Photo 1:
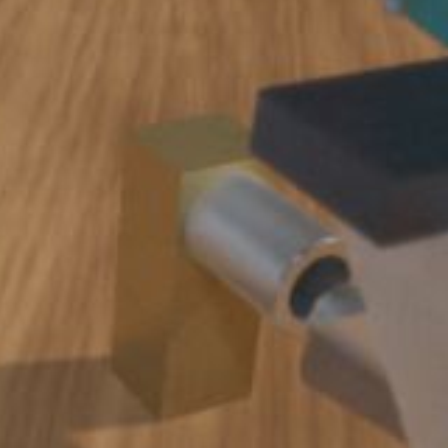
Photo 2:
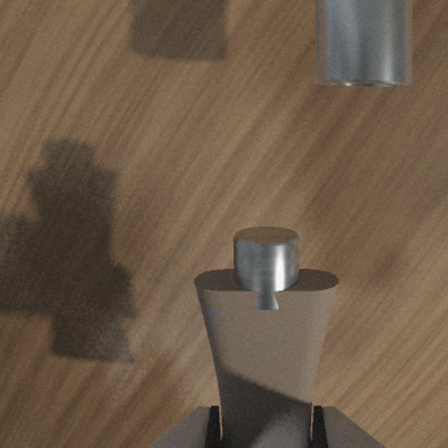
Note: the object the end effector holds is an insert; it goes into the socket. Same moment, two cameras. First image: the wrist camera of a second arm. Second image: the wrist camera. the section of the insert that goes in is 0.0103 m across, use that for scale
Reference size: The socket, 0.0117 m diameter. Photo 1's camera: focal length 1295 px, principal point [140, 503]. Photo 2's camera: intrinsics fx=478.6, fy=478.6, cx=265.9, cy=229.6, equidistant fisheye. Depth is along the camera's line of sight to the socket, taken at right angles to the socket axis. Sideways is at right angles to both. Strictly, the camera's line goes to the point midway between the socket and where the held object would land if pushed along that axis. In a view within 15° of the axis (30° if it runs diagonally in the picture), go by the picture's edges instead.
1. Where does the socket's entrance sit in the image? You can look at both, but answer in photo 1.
[319, 289]

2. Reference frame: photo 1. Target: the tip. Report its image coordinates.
[337, 315]

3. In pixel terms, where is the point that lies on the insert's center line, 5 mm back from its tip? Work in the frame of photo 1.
[360, 333]

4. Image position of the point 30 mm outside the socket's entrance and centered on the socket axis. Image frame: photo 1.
[446, 386]

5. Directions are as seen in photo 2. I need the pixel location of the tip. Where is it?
[266, 234]

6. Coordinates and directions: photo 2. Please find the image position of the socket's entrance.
[363, 84]

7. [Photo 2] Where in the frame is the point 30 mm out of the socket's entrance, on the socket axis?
[357, 249]

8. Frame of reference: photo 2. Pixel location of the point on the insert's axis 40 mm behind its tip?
[266, 438]

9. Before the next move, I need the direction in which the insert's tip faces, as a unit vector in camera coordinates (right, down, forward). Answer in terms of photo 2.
[0.00, -0.97, -0.26]

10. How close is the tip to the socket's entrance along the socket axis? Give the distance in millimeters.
24 mm

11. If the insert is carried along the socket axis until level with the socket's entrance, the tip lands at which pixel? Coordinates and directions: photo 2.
[266, 78]

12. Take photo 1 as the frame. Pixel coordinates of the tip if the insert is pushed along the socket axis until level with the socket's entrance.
[238, 237]

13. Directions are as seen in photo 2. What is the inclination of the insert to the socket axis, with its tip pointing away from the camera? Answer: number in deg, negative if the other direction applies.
0

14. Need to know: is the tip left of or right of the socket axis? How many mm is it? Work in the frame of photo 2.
left, 16 mm

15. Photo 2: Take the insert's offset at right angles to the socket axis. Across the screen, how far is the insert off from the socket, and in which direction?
16 mm to the left

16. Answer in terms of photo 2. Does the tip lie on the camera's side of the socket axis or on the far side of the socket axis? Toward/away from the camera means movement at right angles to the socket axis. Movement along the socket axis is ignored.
camera's side

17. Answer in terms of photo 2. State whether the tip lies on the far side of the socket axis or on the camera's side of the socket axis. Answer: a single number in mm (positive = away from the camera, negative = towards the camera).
-14
